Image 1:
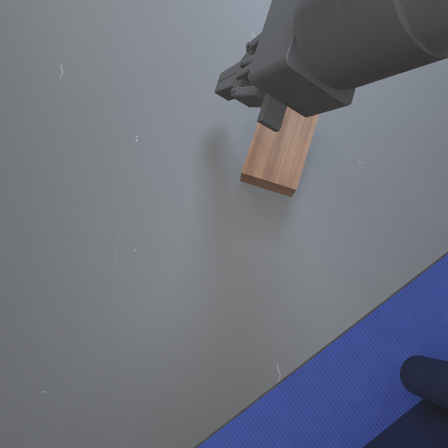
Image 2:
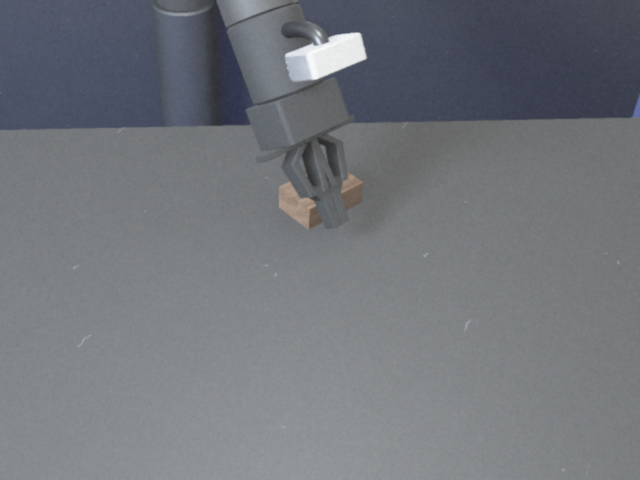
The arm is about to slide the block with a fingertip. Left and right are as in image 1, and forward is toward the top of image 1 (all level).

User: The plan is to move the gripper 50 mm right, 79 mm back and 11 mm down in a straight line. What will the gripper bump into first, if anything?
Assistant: The block
